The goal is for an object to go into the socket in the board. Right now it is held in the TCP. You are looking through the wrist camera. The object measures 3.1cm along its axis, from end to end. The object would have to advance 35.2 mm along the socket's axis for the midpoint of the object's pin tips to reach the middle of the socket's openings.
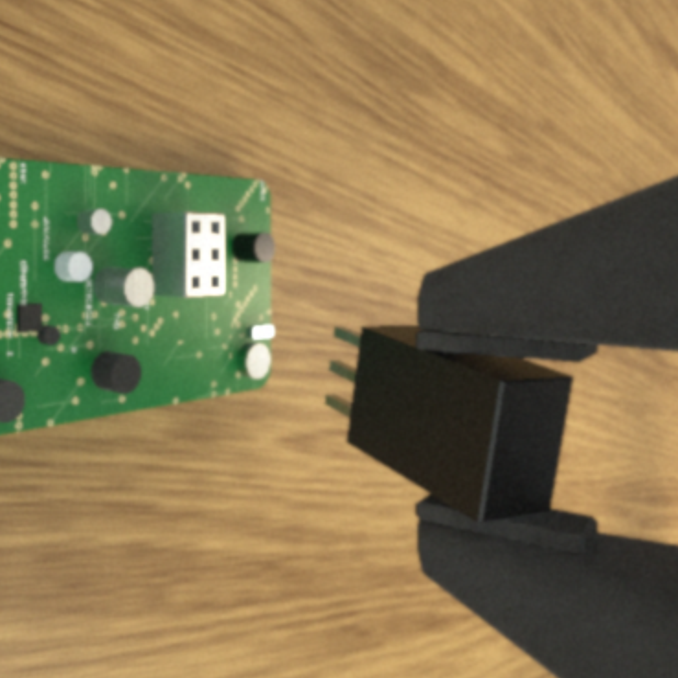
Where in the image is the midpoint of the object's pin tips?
(347, 364)
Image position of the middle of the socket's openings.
(205, 254)
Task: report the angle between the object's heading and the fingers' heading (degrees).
28
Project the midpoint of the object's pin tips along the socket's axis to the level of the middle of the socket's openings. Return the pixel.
(180, 342)
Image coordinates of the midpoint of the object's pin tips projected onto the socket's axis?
(373, 256)
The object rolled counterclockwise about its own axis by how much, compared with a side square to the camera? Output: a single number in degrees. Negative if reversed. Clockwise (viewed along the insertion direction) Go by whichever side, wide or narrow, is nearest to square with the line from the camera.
22
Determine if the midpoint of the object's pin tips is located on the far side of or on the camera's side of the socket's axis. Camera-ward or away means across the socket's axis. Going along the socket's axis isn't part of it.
Camera's side
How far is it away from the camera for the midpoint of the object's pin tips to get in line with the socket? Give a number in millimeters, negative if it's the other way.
5.1
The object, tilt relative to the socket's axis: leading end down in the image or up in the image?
Up
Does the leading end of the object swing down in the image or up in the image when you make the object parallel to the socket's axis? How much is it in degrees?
11° down
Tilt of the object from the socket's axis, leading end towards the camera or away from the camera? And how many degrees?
16° away
